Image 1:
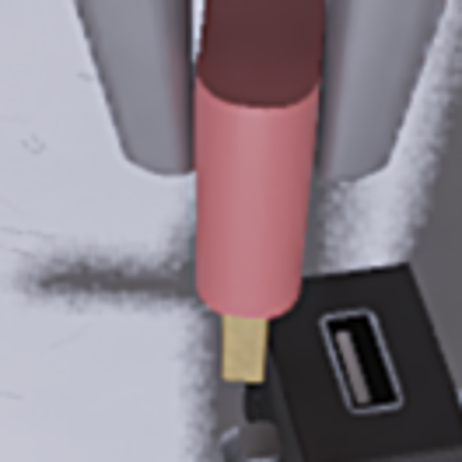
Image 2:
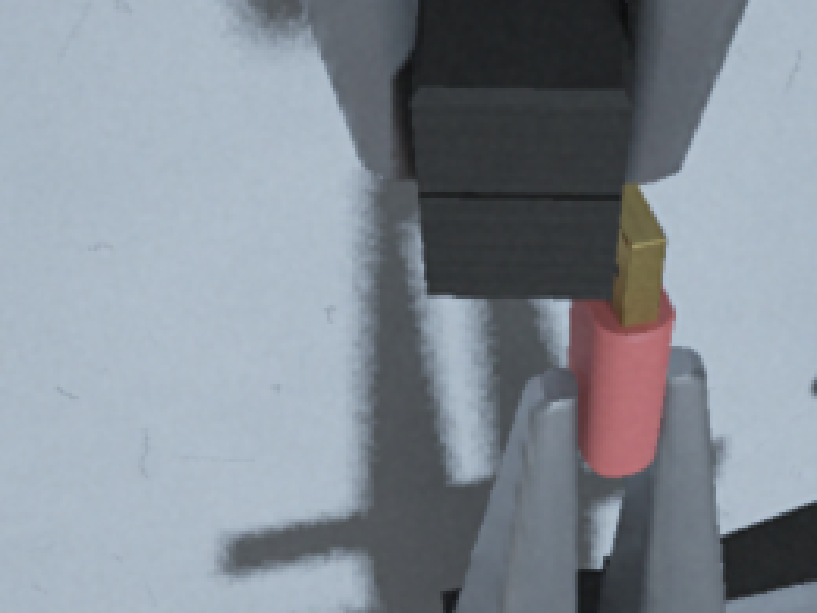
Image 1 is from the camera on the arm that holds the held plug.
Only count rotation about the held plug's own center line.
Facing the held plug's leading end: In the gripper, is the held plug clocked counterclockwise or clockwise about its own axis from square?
counterclockwise
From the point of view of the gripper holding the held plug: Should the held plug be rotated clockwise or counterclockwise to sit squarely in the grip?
counterclockwise
